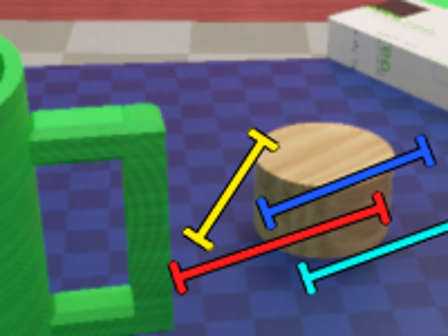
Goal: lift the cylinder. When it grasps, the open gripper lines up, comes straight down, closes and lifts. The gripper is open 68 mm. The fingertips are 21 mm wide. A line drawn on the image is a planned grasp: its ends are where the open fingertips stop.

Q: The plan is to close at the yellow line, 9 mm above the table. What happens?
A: A finger catches its edge, and pushes it aside.
